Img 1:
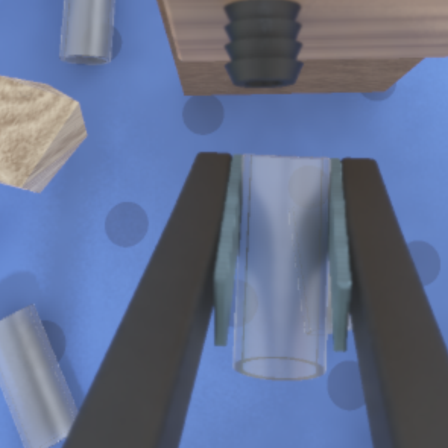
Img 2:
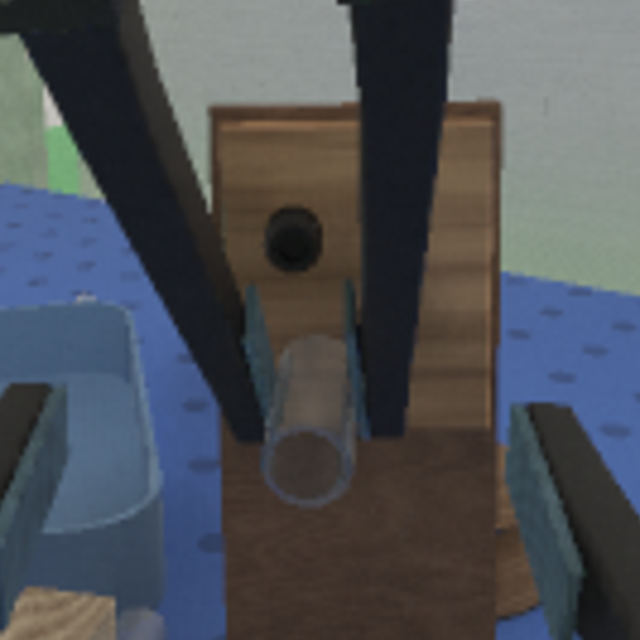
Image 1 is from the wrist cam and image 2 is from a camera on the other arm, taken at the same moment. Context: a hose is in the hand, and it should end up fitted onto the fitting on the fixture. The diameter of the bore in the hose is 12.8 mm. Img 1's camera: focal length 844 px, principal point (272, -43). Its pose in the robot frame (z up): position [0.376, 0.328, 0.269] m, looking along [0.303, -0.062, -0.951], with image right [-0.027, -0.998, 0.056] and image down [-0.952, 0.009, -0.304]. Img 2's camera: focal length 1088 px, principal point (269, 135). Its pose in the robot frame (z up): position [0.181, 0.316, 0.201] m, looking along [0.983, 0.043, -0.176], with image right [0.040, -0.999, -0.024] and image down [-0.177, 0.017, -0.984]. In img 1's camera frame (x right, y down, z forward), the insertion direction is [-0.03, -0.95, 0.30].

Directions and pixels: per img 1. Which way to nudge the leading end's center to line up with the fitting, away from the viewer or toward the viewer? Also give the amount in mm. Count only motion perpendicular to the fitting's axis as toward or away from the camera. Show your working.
Img 1: leading end at (286, 156), fitting at (264, 83)
Img 2: leading end at (317, 369), fitting at (292, 249)
Let g be the gap along the axis, d the offset away from img 1's camera, and s the offset to the right in img 1
s ≈ 3.3 mm
In img 1 it looks 12.8 mm out along the axis: 0.99 g + 0.16 d = 12.8
In img 2 it looks 23.5 mm out along the axis: 0.28 g + 0.95 d - 0.14 s = 23.5
Solving: g = 9.3 mm, d = 22.5 mm
Answer: toward, 22.5 mm
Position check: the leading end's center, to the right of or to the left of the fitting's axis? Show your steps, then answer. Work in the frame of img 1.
Leading end at (286, 156), fitting at (264, 83)
Gap along the axis ≈ 9.3 mm
Pushed straight on, it lands at (284, 102)
Its miss has a component of 19.9 px to the right
Scale that way ≈ 5.96 px/mm
Offset = 19.9 / 5.96 = 3.3 mm
Answer: right
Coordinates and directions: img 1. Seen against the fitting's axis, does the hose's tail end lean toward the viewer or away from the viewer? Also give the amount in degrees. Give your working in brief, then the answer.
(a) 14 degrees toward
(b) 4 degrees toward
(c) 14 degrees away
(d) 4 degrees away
If it were straight, the hose would be seen about 86° from end-on
It's seen about 90° from end-on
Its tail end leans 90 - 86 = 4° away from the viewer, so its leading end points toward the viewer
Answer: d
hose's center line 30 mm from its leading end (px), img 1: (280, 338)
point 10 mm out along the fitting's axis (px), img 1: (265, 149)
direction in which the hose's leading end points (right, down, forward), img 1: [0.04, -0.97, 0.22]
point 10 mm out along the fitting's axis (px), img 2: (291, 263)
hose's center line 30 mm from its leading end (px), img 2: (308, 451)
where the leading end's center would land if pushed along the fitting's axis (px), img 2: (317, 352)
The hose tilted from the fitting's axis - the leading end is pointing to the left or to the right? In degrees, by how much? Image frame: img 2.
right, 3 degrees
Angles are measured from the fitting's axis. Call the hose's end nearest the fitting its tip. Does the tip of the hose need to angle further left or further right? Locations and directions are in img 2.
Further left
